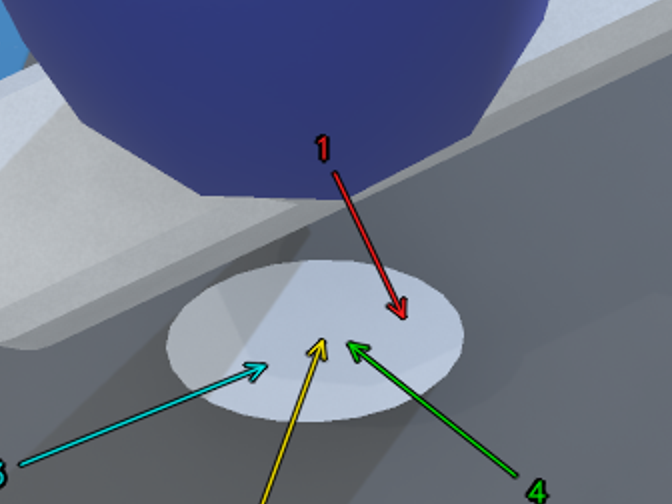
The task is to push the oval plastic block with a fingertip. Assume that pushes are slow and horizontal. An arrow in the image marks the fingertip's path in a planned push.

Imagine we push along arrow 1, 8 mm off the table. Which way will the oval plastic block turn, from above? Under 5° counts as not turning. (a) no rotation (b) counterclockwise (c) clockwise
c
